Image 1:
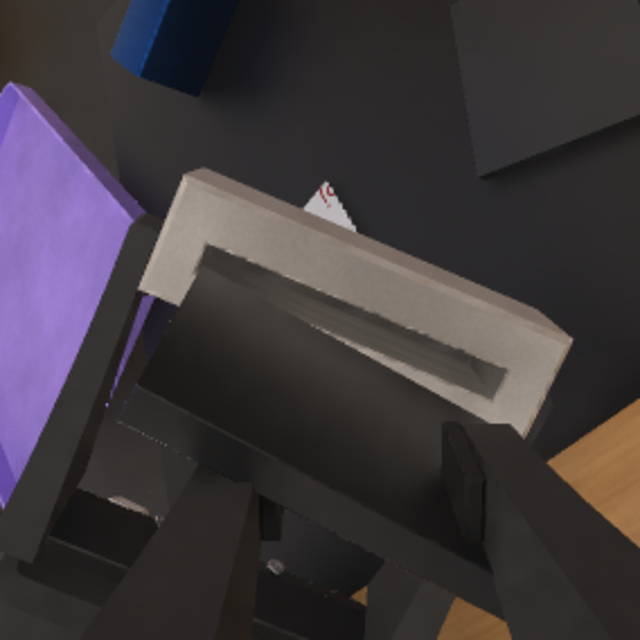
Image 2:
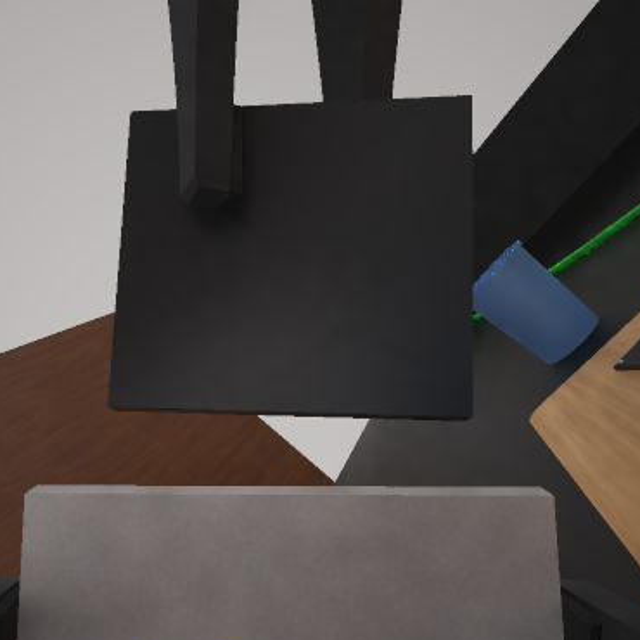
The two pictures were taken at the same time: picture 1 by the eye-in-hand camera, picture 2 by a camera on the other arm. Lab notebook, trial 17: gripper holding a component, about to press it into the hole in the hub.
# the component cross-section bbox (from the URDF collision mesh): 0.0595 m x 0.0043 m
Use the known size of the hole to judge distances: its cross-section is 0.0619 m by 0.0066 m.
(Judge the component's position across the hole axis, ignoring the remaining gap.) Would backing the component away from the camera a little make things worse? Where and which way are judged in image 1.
Yes
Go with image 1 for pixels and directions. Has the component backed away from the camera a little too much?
Yes
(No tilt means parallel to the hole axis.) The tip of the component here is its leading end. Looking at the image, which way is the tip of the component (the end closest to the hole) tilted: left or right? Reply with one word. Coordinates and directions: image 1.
left
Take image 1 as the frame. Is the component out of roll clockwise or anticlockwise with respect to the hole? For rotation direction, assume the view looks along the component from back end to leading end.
Clockwise
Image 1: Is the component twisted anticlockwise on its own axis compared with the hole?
No
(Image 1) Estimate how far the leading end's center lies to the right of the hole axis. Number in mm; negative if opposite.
-1.6
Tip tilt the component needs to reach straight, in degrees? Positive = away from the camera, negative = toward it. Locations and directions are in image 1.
+2°
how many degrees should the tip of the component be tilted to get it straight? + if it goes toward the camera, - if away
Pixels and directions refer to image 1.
-2°
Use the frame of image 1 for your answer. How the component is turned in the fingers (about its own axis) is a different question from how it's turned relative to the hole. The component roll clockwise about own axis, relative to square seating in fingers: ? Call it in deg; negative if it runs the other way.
+30
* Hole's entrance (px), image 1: (351, 323)
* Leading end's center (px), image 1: (347, 358)
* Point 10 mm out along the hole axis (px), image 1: (354, 338)
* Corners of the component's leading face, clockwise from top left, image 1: (202, 264), (498, 427), (486, 447), (190, 286)
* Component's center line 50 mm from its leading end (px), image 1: (383, 514)
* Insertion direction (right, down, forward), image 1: [0.01, -0.14, 0.99]
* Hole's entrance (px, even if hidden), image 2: (281, 487)
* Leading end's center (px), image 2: (282, 414)
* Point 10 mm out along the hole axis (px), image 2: (281, 428)
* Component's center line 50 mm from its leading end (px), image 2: (293, 135)
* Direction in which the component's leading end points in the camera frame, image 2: [-0.05, 0.99, -0.12]
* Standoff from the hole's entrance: 12.0 mm
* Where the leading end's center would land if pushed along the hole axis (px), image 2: (283, 486)
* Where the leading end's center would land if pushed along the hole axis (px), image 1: (345, 338)
